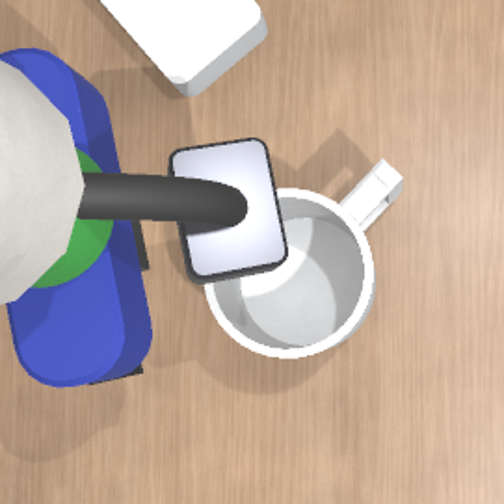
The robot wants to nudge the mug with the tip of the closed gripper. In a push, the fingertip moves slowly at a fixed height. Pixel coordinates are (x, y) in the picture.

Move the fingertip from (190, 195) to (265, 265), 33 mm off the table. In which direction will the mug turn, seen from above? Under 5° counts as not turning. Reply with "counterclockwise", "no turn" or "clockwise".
counterclockwise
